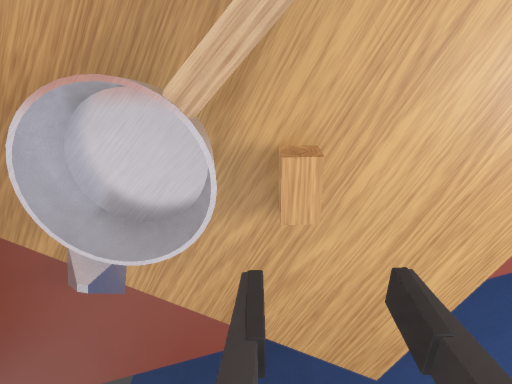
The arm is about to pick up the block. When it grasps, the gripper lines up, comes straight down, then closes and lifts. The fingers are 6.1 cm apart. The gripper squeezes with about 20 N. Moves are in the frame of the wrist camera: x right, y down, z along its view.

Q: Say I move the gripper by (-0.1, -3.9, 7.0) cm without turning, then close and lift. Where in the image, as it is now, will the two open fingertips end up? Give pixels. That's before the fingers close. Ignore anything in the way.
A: (259, 203) and (344, 201)

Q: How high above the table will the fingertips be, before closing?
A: 2.2 cm

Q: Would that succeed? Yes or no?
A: Yes
